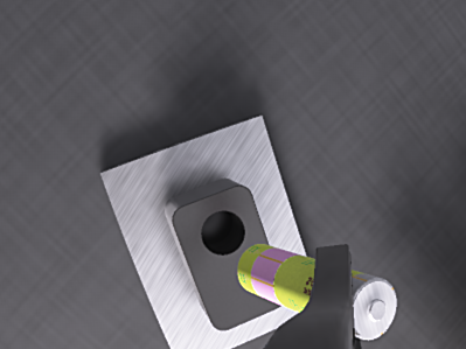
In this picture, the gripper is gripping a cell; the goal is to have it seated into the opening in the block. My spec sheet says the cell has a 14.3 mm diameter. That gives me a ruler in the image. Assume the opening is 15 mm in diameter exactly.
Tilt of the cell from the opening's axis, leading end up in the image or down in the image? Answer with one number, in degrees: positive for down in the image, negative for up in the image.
+1

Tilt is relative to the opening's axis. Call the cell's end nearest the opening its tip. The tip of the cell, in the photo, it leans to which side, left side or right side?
left

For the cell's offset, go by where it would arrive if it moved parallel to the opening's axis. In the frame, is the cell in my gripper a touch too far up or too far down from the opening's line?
down

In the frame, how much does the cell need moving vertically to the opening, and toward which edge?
4.8 mm, toward the top edge

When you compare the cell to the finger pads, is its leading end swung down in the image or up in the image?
down

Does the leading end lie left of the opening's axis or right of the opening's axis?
right

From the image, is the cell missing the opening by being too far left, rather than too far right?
No

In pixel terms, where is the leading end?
(258, 267)

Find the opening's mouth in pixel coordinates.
(223, 233)

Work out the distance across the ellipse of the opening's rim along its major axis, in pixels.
45 px

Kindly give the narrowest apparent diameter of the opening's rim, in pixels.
43 px

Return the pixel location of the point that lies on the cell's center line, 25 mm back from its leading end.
(308, 286)

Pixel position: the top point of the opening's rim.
(222, 210)

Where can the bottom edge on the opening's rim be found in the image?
(224, 255)

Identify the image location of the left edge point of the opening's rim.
(201, 235)

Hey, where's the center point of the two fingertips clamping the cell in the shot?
(338, 286)

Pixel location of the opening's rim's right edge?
(245, 231)

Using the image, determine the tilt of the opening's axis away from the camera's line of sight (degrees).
17°

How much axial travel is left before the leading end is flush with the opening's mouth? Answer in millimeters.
29.0 mm

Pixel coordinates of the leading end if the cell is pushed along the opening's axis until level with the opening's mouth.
(235, 246)

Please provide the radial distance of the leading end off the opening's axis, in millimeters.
6.1 mm
